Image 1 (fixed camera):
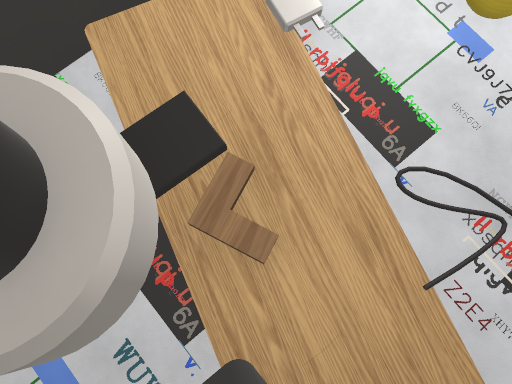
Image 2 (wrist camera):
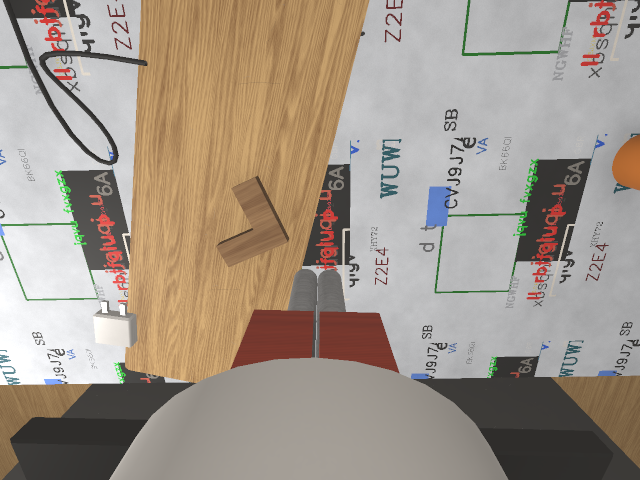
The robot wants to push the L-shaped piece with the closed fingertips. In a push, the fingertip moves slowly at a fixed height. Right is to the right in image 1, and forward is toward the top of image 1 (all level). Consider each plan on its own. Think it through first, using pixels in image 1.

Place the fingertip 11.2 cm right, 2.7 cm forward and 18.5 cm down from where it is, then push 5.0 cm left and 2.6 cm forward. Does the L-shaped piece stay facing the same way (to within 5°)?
Center of mass: [231, 211]
Path: [304, 249] to [249, 221]
The line of the push goes through the center of mass.
That leaves almost no lever to turn it.
Answer: Yes.

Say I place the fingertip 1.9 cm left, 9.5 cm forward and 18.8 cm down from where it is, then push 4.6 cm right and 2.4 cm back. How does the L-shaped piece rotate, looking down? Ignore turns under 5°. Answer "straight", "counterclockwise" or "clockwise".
Center of mass: [231, 211]
Path: [165, 178] to [212, 203]
Looking along the push, its line passes 0.1 cm right of the center of mass.
That leaves almost no lever to turn it.
Answer: straight

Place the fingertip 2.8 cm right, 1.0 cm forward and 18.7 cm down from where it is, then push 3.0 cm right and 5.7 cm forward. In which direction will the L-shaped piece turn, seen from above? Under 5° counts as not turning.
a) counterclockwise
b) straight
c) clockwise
Center of mass: [231, 211]
Path: [212, 268] to [246, 206]
Looking along the push, its line passes 1.0 cm right of the center of mass.
Pushing on the right turns it counterclockwise.
Answer: a
